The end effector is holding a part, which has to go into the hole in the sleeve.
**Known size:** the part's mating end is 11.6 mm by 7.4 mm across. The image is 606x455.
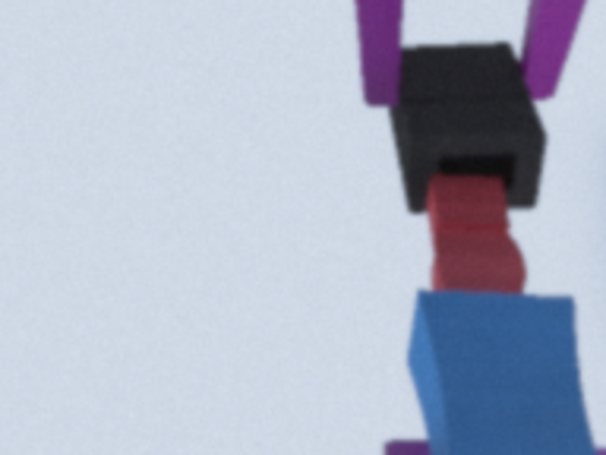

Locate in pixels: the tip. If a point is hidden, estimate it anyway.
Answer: (462, 191)
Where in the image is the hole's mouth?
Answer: (475, 174)
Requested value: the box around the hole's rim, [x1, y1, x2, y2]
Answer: [435, 153, 517, 194]
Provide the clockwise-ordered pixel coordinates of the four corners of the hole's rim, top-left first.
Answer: (438, 156), (517, 153), (512, 191), (435, 194)
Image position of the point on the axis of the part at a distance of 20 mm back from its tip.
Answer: (482, 303)
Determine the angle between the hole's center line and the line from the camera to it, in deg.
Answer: 49.9
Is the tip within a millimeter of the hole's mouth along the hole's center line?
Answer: Yes
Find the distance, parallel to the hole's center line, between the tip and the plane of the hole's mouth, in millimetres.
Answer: 1 mm
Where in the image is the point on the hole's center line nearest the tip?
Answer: (476, 177)
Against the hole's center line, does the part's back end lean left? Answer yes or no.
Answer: Yes
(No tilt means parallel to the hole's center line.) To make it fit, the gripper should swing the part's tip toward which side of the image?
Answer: Left
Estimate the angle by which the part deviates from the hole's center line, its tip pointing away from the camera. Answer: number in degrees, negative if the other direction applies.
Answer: -1.0
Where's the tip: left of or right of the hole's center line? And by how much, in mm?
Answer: 3 mm left
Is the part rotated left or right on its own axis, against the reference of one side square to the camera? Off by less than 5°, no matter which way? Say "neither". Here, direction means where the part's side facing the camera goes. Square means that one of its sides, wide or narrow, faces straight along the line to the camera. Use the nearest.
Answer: Right
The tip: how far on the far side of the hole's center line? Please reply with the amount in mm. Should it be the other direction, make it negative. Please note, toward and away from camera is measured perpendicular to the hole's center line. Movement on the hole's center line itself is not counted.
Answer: +3
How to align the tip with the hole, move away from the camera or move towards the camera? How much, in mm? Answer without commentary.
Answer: 3 mm towards
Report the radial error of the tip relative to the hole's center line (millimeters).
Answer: 4
